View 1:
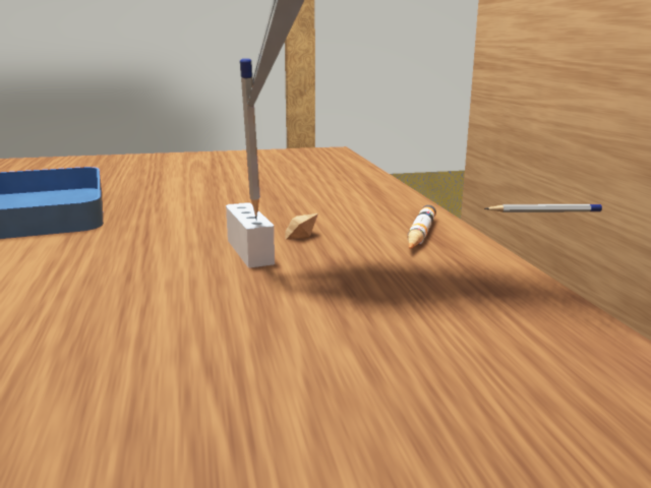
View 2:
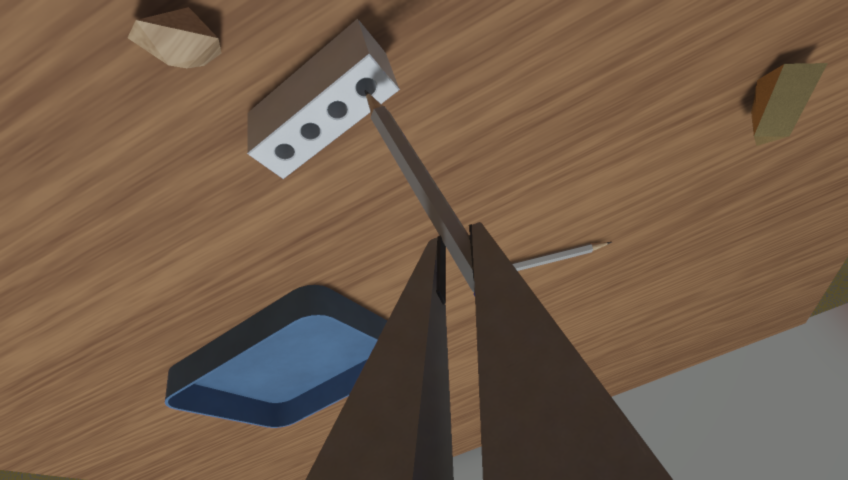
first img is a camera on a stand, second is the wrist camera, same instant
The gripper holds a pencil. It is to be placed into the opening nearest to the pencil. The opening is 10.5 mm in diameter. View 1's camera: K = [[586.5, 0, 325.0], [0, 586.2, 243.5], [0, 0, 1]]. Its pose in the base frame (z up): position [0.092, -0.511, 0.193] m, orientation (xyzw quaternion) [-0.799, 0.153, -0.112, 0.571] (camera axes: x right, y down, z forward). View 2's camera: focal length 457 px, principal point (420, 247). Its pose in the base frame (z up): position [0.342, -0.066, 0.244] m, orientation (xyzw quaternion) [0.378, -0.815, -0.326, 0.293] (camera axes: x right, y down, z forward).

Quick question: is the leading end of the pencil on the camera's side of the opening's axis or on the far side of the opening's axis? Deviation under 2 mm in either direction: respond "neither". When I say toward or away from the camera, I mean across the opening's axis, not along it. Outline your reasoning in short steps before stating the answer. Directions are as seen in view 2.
View 2: leading end at (365, 90), opening at (366, 87)
View 1: leading end at (256, 220), opening at (256, 222)
Let g be the gap along the axis, d the offset away from view 2's camera, and s the offset to the right in view 2
s ≈ -0.8 mm
In view 2 it looks 1.3 mm out along the axis: 0.53 g + 0.85 d = 1.3
In view 1 it looks 2.0 mm out along the axis: 0.96 g + 0.05 d - 0.28 s = 2.0
Solving: g = 1.8 mm, d = 0.4 mm
=> neither

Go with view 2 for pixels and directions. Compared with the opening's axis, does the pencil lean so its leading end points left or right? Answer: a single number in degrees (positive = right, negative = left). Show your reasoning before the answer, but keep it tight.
Leading end at (365, 90)
50 mm back along its center line: (400, 148)
If it were straight, that would be at (383, 154)
The difference has a component of 18.1 px right
At about 2.33 px/mm, that's 18.1 / 2.33 = 7.8 mm
Its tail end leans asin(7.8 / 50) = 9° that way, so its leading end points left
=> -9
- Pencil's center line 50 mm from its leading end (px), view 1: (253, 169)
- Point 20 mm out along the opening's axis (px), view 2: (372, 110)
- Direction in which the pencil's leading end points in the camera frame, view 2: [-0.38, -0.70, 0.60]
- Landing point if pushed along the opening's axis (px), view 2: (364, 89)
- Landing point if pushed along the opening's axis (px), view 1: (256, 222)

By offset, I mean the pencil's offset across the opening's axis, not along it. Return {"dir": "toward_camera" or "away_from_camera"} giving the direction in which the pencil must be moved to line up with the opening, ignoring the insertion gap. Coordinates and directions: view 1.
{"dir": "toward_camera"}
